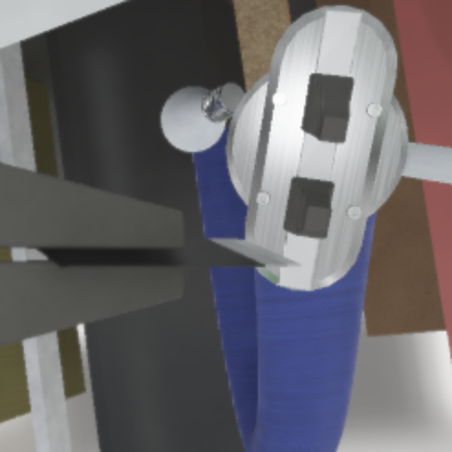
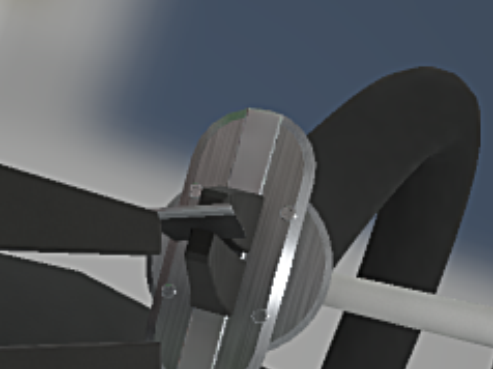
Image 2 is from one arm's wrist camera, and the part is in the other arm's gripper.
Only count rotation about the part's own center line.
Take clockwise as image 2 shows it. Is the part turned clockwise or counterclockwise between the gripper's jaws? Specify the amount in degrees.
17 degrees counterclockwise
